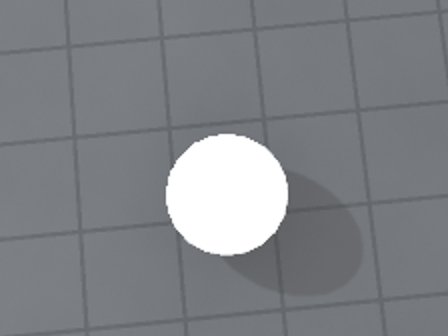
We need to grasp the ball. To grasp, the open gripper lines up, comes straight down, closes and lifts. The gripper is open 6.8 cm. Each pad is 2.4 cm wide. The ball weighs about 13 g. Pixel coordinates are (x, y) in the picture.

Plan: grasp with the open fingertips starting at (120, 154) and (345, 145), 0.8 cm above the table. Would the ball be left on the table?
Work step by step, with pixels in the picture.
Way in: clear.
The fingers overlap it by 2.6 cm from their tips.
Width at the pads: 3.3 cm
Once gripped, the pads press on it about 10° from head-on.
Weight: about 13 g
Center of mass: (227, 194), 1.1 cm horizontally from the middle of where it's gripped
The pads can hold that.
Answer: No
